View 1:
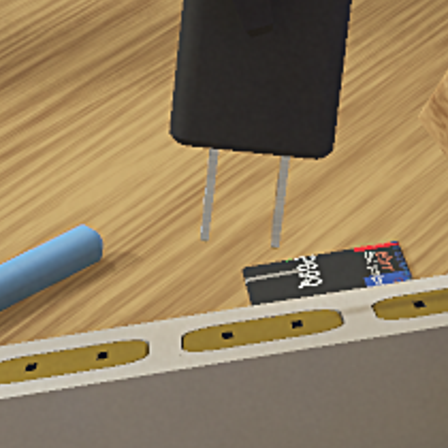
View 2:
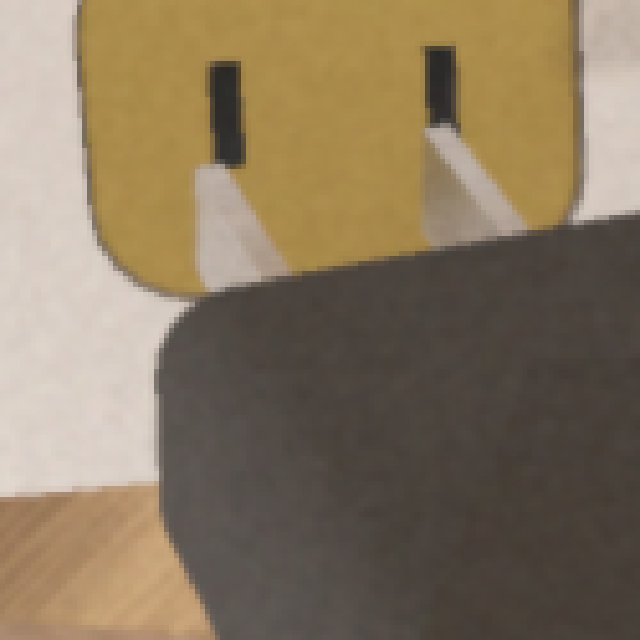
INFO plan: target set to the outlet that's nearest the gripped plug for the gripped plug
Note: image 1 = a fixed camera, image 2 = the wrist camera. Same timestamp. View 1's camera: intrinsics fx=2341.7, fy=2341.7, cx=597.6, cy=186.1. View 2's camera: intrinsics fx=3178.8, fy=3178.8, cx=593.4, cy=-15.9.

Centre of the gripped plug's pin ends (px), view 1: x=239, y=240
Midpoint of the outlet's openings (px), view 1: x=262, y=329
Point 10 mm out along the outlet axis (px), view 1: x=254, y=276
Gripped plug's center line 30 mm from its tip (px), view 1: x=257, y=80
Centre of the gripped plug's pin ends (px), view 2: x=322, y=194
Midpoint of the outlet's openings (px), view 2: x=334, y=107
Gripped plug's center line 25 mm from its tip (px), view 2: x=488, y=443
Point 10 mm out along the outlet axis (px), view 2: x=345, y=172
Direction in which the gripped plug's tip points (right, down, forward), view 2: [-0.38, -0.42, 0.82]
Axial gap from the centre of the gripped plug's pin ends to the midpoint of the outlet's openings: 16.6 mm
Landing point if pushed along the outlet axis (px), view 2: x=305, y=83
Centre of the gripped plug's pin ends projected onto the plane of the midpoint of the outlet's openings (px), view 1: x=253, y=329
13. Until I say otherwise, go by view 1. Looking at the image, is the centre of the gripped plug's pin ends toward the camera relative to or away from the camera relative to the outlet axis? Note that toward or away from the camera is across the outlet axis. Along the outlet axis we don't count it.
Away
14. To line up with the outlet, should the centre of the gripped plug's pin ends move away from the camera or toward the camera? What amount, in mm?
Toward, 1.6 mm
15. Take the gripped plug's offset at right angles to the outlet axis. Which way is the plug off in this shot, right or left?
It's off to the left.
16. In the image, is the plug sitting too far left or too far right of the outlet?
Left
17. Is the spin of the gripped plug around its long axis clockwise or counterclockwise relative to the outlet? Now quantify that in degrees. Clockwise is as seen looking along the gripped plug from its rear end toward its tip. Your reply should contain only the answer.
Clockwise, 1.6°
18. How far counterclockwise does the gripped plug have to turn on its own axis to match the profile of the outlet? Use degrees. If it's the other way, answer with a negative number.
1.6
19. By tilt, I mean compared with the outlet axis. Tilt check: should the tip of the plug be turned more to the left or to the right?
right
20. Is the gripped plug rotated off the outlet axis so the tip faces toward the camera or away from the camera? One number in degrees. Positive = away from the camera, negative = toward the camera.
7.2
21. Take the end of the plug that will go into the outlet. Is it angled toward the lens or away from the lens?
Away from the lens
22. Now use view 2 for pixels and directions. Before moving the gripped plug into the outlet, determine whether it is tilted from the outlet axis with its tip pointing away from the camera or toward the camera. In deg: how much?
Toward, 8.7°
